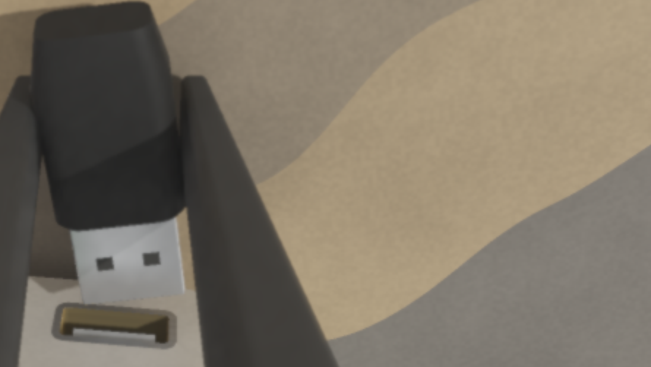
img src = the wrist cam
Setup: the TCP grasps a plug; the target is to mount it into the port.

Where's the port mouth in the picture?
(115, 325)

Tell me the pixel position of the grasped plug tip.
(133, 288)

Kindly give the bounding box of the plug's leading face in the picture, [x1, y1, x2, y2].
[83, 271, 186, 306]

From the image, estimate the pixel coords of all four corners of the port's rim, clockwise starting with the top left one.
(63, 306), (169, 315), (168, 344), (58, 335)

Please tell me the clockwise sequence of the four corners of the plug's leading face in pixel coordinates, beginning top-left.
(83, 282), (183, 271), (186, 295), (83, 306)

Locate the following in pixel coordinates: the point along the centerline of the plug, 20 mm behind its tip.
(111, 142)

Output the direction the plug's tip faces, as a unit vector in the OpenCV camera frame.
[0.13, 0.87, 0.47]

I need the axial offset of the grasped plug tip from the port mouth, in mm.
3.7

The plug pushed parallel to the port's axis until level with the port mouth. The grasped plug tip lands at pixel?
(132, 313)

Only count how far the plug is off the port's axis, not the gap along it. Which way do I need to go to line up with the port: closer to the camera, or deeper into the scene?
Closer to the camera.

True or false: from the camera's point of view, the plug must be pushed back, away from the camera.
False

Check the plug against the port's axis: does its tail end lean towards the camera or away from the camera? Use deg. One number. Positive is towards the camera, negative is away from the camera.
2

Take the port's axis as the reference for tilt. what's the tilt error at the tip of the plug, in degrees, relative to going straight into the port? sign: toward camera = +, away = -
-2°

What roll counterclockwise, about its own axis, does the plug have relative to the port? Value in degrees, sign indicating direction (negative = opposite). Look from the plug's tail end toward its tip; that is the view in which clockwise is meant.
4

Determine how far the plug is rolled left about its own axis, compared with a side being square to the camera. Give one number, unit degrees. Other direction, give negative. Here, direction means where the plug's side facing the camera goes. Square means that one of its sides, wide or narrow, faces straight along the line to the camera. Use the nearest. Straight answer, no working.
4

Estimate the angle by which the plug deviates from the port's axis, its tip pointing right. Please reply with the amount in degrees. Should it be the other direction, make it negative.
10
